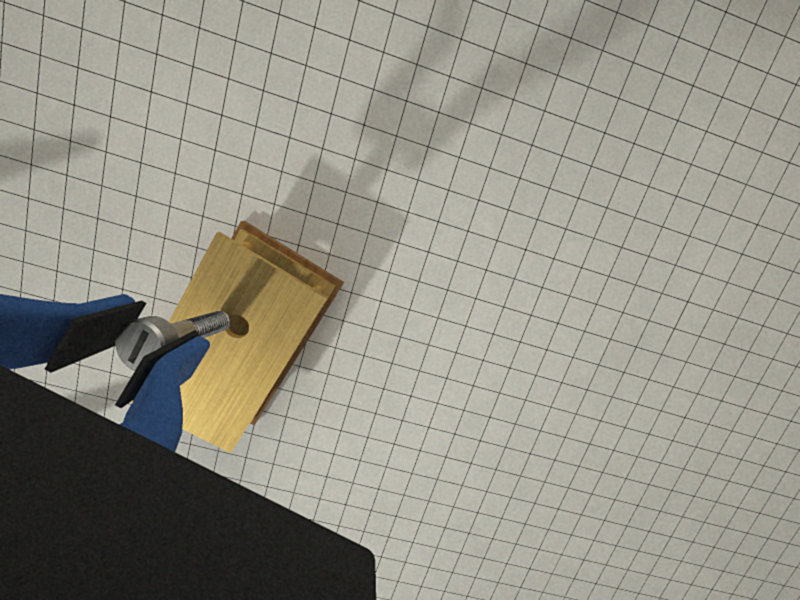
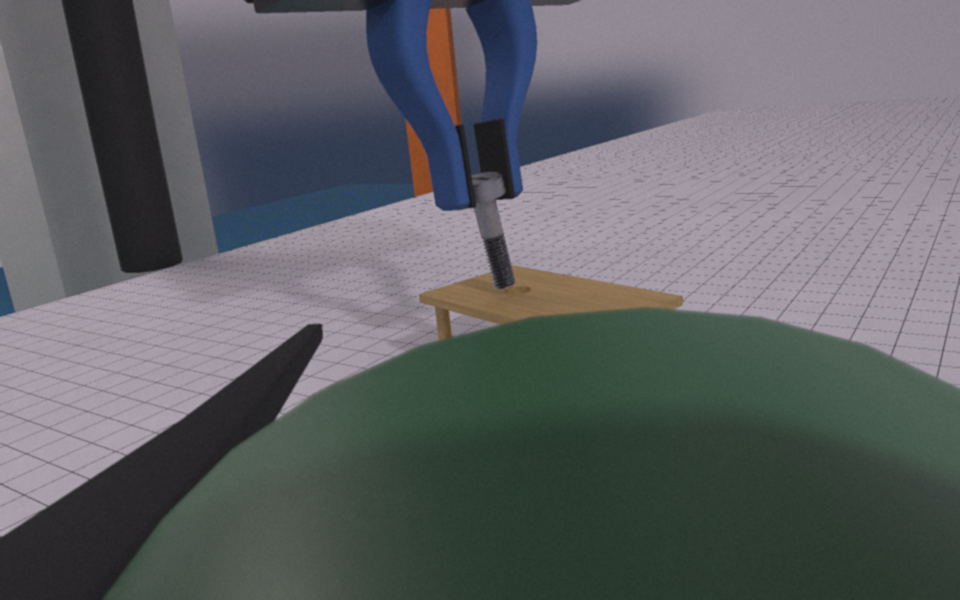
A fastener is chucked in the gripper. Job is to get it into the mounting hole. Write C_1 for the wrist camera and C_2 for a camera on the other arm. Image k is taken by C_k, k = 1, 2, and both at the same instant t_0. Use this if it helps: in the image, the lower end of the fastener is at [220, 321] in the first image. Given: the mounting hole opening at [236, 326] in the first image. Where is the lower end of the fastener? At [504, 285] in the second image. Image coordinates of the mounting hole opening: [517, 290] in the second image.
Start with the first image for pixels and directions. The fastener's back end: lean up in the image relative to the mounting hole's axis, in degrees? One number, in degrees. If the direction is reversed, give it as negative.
6

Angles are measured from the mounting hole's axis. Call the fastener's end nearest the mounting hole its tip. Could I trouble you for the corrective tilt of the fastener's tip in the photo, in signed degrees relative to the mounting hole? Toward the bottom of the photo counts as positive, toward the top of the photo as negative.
-6°

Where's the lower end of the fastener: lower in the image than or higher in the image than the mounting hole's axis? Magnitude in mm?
3.2 mm higher

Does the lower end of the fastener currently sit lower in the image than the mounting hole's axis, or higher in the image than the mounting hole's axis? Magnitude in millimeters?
3.2 mm higher
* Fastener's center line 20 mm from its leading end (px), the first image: [184, 332]
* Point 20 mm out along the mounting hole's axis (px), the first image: [213, 344]
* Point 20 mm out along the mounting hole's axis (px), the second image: [513, 233]
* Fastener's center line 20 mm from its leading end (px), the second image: [491, 231]
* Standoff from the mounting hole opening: 3.1 mm
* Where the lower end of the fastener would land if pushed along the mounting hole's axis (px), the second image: [505, 294]
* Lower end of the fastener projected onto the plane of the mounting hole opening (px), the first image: [224, 318]
